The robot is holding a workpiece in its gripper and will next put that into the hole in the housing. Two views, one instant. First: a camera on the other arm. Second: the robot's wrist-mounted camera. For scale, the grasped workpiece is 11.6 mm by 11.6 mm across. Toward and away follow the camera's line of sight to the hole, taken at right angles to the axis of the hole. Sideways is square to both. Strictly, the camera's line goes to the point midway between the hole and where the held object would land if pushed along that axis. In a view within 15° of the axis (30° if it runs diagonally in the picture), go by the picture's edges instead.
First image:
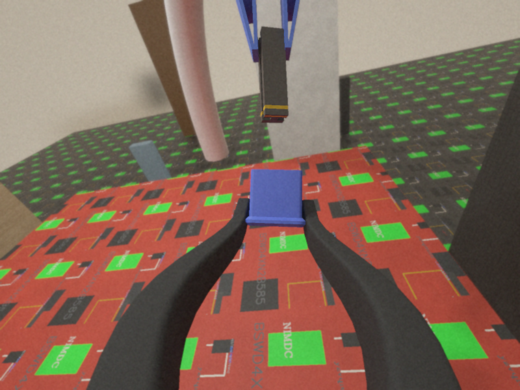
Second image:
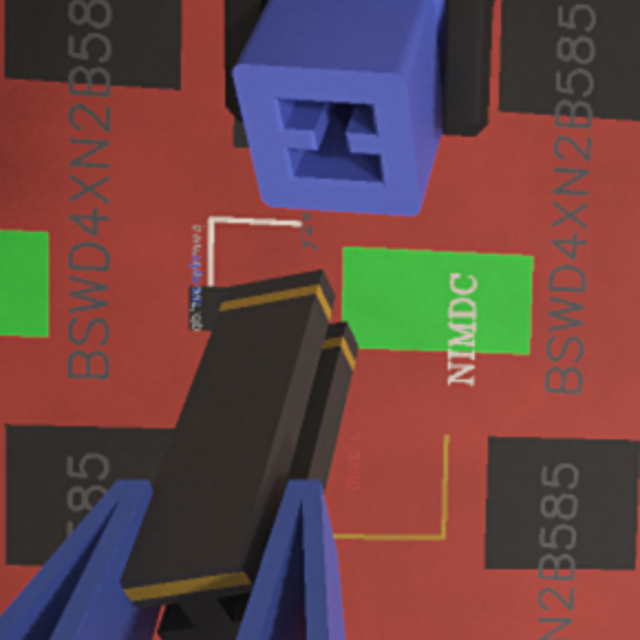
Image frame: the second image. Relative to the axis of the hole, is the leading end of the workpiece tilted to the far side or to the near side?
Far side
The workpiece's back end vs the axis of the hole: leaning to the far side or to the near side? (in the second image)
Near side
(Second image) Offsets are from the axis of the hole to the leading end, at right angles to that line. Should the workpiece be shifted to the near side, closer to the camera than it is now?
Yes
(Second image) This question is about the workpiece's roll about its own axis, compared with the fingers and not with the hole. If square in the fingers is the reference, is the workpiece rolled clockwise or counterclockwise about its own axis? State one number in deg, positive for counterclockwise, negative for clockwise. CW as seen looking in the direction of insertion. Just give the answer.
+12
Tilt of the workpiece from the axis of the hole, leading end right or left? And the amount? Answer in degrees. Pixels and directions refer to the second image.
2 degrees left
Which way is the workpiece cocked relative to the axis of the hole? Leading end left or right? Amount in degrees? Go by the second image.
2 degrees left
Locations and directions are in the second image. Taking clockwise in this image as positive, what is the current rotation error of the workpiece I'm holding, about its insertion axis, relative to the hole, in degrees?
-14°
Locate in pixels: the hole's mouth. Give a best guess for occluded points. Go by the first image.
[276, 174]
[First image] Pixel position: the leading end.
[274, 119]
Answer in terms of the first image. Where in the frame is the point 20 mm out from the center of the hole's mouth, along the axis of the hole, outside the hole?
[277, 134]
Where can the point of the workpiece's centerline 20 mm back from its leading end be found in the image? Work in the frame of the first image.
[272, 80]
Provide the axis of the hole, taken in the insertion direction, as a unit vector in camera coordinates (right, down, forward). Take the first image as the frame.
[-0.03, 0.99, -0.13]
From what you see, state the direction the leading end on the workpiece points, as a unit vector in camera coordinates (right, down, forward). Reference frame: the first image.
[0.04, 1.00, -0.05]
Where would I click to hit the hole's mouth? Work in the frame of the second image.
[330, 143]
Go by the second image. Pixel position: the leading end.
[295, 317]
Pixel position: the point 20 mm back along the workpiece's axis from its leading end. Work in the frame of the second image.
[260, 433]
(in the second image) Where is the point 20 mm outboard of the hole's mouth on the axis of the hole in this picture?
[293, 240]
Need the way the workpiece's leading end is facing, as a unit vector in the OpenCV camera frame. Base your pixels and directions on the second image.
[0.00, -0.68, 0.73]
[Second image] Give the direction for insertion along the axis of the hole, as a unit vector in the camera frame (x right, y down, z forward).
[0.07, -0.74, 0.67]
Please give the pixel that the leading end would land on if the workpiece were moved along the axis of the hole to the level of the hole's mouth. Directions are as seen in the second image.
[348, 168]
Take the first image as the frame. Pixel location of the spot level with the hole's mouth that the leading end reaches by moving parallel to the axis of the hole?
[272, 176]
